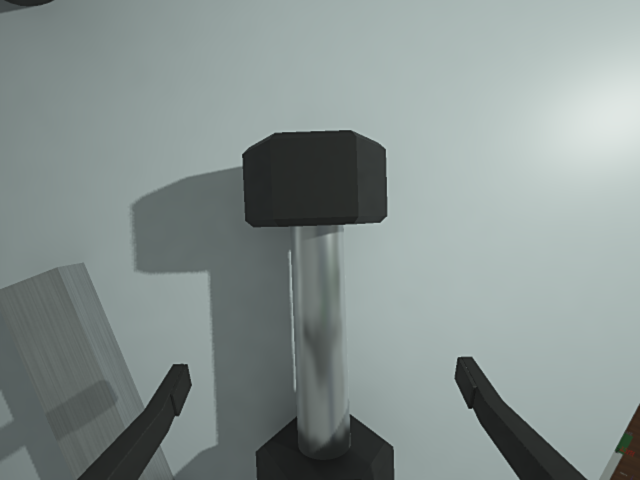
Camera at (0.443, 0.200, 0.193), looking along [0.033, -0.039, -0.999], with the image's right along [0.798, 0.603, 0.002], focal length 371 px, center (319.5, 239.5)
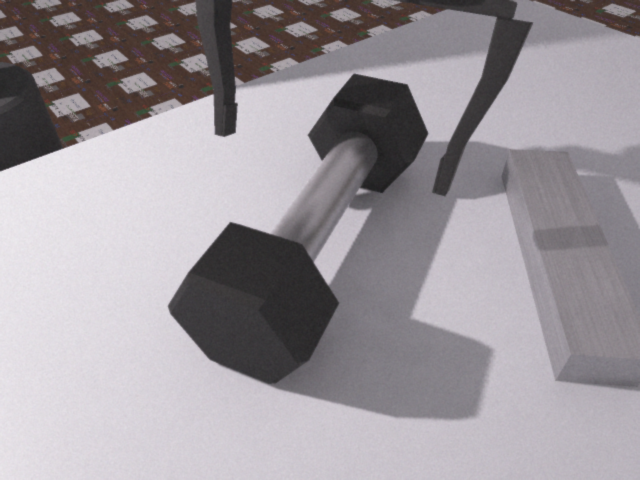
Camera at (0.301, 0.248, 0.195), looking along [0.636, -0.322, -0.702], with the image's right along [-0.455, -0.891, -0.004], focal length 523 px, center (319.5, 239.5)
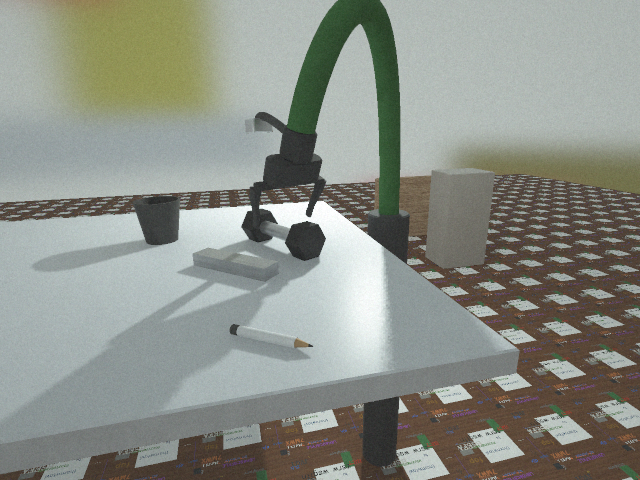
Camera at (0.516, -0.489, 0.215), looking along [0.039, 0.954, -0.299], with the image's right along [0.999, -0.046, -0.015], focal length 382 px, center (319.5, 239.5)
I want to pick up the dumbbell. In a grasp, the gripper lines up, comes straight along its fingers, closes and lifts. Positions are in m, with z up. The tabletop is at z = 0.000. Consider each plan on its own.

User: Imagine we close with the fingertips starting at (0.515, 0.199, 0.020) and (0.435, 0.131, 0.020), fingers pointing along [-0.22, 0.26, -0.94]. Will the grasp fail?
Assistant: No

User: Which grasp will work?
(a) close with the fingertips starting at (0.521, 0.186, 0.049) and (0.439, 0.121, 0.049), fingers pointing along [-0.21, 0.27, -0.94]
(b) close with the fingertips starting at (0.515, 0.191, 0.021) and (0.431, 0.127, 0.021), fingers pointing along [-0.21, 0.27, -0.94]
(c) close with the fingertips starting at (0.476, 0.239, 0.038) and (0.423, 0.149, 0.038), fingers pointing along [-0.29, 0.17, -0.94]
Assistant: (b)
